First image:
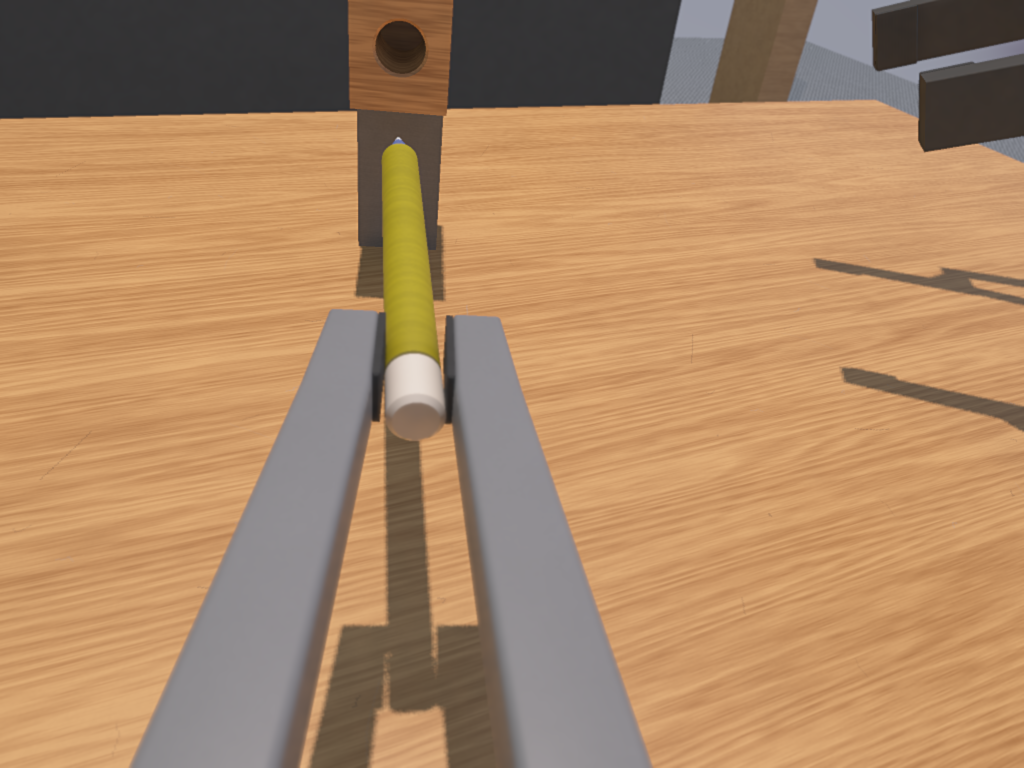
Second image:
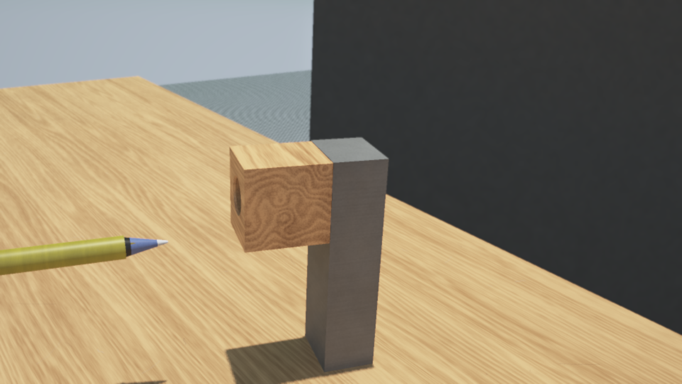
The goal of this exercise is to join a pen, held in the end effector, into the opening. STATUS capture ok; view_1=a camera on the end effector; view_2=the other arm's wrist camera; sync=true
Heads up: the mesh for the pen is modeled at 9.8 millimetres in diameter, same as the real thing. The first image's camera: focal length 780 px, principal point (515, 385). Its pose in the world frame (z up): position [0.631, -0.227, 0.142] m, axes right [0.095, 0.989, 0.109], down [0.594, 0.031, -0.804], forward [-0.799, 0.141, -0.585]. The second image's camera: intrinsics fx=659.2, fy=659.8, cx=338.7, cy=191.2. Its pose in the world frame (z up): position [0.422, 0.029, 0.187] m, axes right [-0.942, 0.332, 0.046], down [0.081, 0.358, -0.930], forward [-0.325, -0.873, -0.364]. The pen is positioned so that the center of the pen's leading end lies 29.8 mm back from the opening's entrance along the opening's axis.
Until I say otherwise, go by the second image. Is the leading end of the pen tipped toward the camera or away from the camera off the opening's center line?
Away
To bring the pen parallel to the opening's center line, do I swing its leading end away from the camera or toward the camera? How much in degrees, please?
Toward, 2°
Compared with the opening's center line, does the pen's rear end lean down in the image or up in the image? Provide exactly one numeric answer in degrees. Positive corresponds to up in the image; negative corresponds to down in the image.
-1
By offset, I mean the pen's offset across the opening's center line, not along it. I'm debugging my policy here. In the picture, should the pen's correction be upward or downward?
Upward
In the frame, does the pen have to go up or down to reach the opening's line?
It has to go up in the frame.
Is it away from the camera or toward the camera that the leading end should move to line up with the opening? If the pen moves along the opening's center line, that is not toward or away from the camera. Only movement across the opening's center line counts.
Toward
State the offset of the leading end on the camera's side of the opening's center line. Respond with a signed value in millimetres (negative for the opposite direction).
-7
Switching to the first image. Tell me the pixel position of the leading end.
(398, 138)
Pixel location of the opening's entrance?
(400, 48)
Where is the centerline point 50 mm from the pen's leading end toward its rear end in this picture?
(402, 209)
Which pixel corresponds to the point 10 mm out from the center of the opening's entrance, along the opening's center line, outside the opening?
(399, 56)
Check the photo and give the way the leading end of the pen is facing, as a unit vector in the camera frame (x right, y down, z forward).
[-0.14, -0.60, 0.79]
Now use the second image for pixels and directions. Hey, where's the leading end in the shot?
(167, 241)
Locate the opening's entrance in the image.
(237, 195)
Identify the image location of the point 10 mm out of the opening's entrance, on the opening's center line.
(213, 197)
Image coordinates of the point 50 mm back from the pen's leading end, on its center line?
(38, 257)
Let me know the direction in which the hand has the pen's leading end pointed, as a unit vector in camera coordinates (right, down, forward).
[0.93, -0.10, 0.36]
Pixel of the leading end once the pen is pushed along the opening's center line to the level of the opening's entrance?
(237, 234)
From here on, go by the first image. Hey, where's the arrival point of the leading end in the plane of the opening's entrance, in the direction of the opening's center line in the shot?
(400, 107)
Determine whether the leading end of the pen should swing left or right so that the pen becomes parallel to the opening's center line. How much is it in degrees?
Right, 3°
